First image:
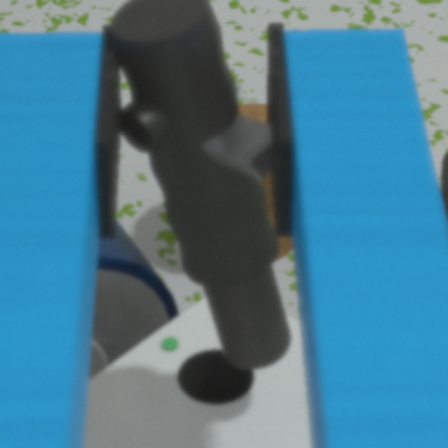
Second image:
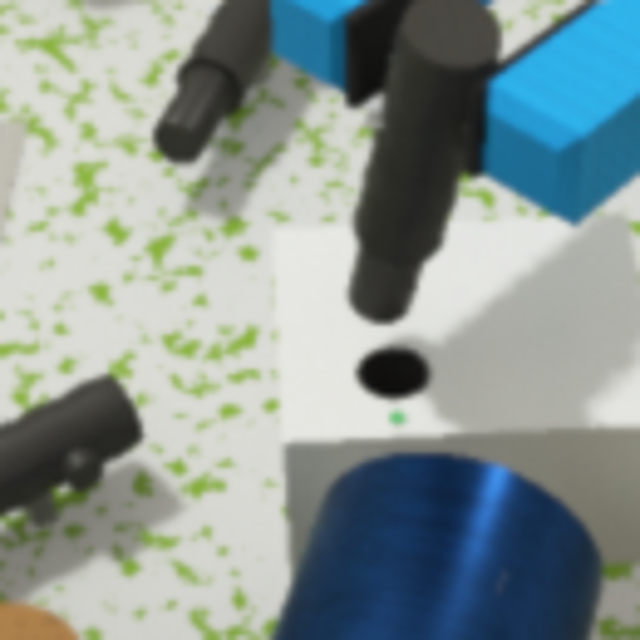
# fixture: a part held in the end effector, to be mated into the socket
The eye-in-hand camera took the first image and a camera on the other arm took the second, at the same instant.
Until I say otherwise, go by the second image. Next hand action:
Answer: Tilt the part's tail end 9.4° left and 9.3° away from the camera, pivoting on its leading end. Shift the part 1.6 mm right and 4.9 mm towards the camera. Then push it straight in.
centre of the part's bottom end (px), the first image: (257, 345)
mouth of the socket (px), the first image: (215, 376)
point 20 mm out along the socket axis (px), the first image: (215, 235)
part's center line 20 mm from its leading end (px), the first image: (215, 201)
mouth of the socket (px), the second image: (393, 372)
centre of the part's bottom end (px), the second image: (379, 298)
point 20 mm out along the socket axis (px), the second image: (394, 241)
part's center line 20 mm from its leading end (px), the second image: (410, 184)
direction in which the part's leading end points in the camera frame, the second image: [-0.16, 0.47, 0.87]
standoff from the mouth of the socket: 6.9 mm
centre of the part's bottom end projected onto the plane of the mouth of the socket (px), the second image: (379, 342)
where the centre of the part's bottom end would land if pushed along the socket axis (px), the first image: (257, 392)

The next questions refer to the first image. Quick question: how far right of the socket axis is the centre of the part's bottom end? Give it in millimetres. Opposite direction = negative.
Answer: 4.6

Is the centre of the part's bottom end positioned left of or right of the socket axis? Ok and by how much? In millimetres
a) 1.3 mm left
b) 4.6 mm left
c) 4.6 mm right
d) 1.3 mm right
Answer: c
